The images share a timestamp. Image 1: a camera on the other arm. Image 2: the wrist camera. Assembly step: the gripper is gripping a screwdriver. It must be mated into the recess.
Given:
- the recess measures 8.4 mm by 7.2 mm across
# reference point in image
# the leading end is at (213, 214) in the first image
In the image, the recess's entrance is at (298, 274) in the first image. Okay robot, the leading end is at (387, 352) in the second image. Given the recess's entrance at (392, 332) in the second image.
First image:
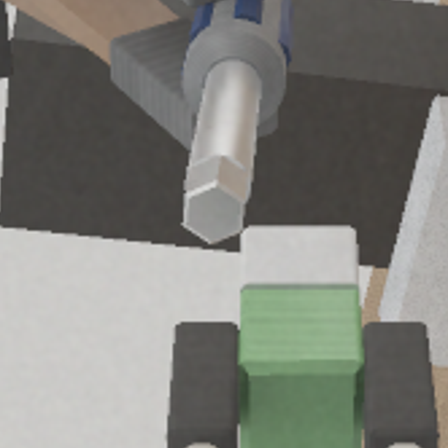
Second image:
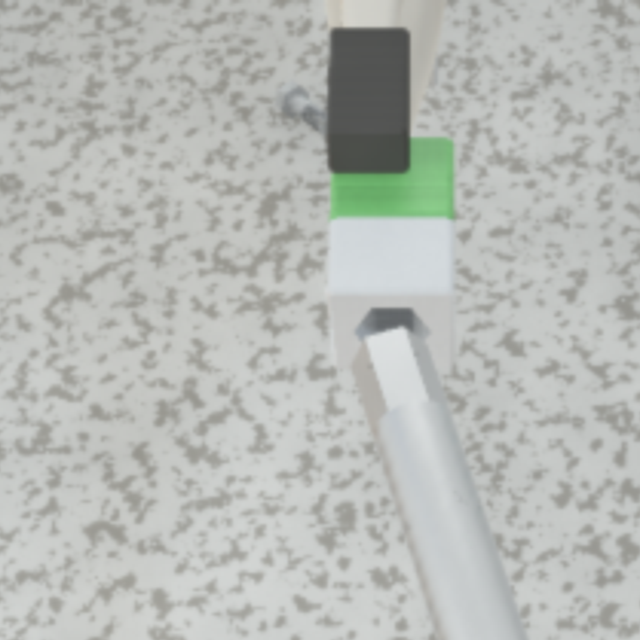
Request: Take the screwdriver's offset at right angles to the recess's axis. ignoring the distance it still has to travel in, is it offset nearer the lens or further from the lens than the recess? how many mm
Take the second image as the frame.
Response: nearer the lens, 10 mm
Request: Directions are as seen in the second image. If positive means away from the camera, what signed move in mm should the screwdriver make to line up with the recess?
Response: +10 mm
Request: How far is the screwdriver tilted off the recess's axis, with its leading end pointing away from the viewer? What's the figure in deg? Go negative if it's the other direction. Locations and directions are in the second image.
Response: 0
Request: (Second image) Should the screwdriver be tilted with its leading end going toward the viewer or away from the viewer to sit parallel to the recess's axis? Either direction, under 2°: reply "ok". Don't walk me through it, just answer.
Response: ok
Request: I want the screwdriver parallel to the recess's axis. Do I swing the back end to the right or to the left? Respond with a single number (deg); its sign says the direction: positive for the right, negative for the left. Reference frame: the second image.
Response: -15
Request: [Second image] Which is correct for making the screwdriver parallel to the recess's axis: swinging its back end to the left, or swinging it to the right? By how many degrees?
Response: 15° left
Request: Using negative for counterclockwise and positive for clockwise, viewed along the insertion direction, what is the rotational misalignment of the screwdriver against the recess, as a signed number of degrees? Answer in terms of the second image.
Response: -6°
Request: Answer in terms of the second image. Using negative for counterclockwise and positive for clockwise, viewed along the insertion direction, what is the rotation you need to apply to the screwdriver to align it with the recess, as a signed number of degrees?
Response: +6°
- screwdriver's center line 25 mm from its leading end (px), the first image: (223, 148)
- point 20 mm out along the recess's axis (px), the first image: (297, 174)
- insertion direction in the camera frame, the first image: [0.02, 0.57, -0.82]
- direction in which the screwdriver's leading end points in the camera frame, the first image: [0.00, 0.35, -0.94]
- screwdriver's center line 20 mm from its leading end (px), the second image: (439, 508)
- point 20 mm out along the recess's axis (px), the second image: (390, 479)
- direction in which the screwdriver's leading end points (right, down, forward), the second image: [-0.27, -0.84, 0.47]
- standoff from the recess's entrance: 12 mm
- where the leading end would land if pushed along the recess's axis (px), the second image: (389, 265)
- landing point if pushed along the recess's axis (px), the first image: (210, 274)
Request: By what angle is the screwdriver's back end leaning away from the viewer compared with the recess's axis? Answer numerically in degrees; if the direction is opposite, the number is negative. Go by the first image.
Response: 15
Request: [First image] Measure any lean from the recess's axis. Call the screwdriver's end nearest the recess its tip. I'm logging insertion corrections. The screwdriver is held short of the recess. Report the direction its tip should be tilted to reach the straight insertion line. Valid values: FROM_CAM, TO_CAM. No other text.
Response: FROM_CAM
